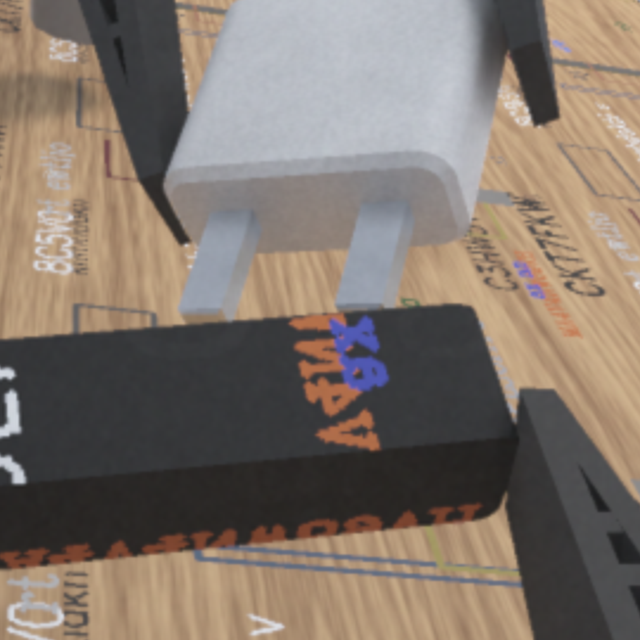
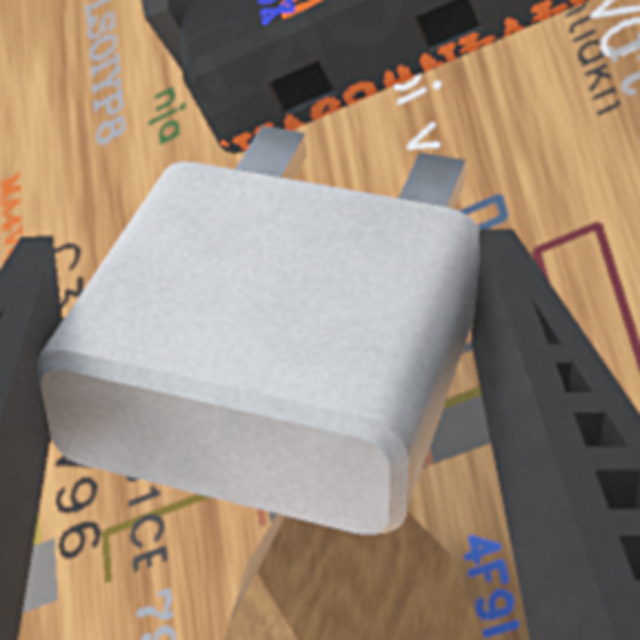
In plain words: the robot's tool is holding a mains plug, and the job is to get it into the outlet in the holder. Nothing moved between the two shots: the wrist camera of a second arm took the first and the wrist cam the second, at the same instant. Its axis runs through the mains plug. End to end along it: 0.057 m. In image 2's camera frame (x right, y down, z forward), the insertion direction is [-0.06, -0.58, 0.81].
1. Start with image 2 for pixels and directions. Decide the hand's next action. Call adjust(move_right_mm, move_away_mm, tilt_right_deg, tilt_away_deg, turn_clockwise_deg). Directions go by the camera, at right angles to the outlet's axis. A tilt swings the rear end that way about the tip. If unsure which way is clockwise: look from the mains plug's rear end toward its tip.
adjust(4.8, -7.2, 23, 1, -23)
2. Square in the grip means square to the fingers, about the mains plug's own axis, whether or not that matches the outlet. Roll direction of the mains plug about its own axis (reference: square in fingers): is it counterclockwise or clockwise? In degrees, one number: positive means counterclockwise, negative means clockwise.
1
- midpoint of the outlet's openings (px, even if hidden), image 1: [254, 364]
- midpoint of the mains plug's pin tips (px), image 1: [280, 319]
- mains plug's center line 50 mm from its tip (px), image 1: [357, 56]
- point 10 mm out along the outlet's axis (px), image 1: [240, 301]
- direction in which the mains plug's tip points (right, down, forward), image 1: [-0.23, 0.81, -0.54]
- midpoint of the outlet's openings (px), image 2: [374, 55]
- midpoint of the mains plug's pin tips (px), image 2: [362, 152]
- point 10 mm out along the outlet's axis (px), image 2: [384, 89]
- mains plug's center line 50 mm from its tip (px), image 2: [233, 407]
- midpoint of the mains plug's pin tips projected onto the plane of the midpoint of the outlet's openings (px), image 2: [352, 109]
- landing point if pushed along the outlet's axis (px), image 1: [298, 392]
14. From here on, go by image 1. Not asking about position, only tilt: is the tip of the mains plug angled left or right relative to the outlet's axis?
left
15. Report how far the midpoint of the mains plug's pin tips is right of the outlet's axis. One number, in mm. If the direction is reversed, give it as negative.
4.4
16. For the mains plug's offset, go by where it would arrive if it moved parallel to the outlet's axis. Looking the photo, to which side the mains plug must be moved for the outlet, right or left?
Left
